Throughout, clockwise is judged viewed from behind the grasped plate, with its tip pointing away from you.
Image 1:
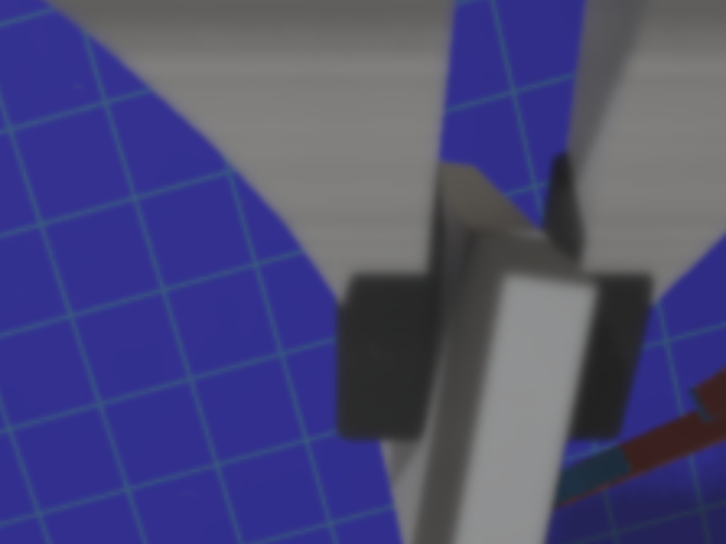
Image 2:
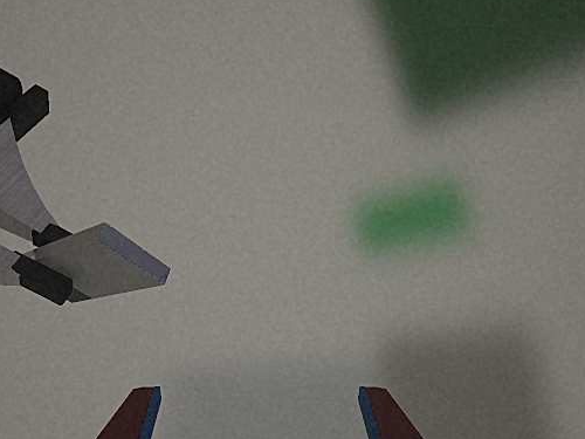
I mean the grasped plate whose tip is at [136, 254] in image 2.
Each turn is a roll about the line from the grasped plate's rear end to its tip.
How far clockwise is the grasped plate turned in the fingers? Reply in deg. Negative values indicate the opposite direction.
9

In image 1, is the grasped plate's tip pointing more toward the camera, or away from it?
Away

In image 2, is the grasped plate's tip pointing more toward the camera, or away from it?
Toward

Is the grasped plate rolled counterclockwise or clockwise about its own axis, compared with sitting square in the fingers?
Clockwise
